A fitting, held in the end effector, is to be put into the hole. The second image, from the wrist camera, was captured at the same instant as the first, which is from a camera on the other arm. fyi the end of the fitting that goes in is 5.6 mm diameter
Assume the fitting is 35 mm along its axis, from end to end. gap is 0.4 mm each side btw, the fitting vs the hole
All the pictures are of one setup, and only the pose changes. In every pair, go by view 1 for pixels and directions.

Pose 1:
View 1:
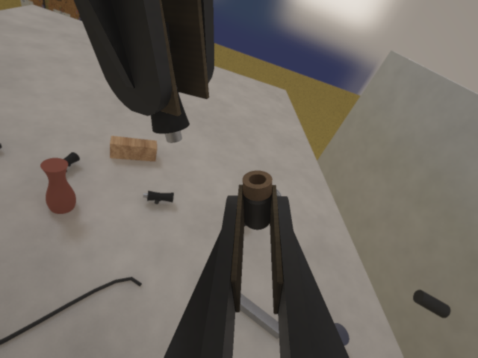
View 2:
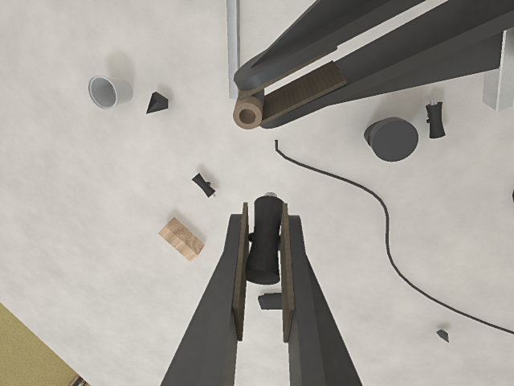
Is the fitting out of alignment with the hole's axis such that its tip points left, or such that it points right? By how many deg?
2° right
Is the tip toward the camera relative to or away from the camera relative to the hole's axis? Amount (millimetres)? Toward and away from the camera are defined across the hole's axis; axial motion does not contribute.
9.7 mm away
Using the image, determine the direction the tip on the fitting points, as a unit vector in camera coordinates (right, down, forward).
[0.10, 0.85, 0.52]

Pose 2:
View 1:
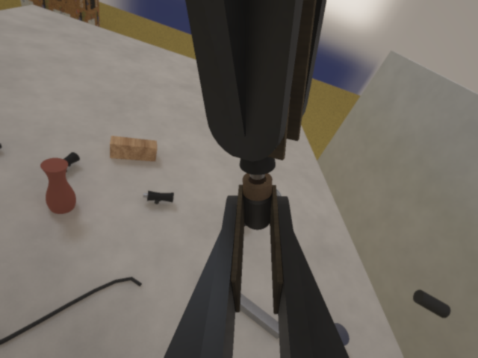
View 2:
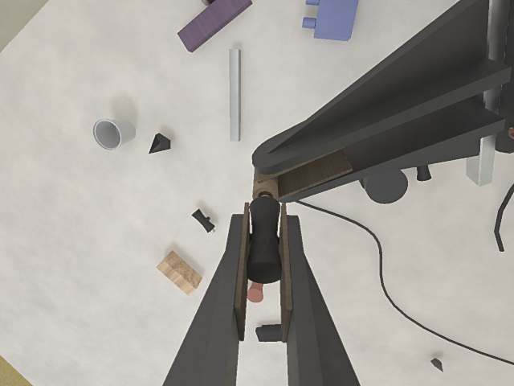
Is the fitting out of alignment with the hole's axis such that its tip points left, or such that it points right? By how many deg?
0°
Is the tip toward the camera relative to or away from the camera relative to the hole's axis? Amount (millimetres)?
0.0 mm
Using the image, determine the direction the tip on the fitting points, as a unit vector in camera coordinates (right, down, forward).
[0.04, 0.79, 0.61]
